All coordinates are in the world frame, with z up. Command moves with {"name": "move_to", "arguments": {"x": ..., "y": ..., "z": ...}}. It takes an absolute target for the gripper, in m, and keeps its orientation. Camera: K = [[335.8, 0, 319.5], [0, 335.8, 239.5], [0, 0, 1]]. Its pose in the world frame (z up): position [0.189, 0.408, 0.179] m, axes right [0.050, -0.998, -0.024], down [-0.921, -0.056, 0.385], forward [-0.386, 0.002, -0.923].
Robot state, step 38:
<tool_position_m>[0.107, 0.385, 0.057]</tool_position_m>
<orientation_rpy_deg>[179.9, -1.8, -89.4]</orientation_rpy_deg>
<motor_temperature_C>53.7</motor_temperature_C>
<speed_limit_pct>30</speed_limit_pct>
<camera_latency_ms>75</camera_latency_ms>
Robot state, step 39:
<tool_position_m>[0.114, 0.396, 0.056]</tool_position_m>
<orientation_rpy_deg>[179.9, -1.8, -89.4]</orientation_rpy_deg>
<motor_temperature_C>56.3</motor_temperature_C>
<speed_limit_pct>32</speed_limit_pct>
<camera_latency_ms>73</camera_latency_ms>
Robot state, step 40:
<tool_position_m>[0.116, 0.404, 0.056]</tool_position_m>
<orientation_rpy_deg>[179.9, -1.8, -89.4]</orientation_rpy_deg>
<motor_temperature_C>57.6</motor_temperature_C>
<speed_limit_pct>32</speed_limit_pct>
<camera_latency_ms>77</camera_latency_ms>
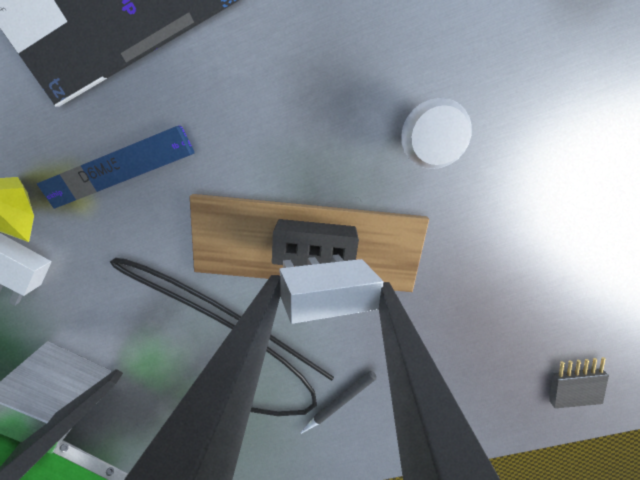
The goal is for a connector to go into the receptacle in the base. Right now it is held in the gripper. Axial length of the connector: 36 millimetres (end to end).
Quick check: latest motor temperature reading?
57.6 C
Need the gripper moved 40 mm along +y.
{"name": "move_to", "arguments": {"x": 0.116, "y": 0.444, "z": 0.056}}
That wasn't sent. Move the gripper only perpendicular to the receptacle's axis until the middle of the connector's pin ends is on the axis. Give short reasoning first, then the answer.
Now at [0.116, 0.404, 0.056]
Move by [-0.001, -0.001, 0.000]
x: 0.116 - 0.001 = 0.115
y: 0.404 - 0.001 = 0.403
z: 0.056 + 0.000 = 0.056
Final answer: {"name": "move_to", "arguments": {"x": 0.115, "y": 0.403, "z": 0.056}}
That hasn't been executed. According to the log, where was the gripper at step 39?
[0.114, 0.396, 0.056]
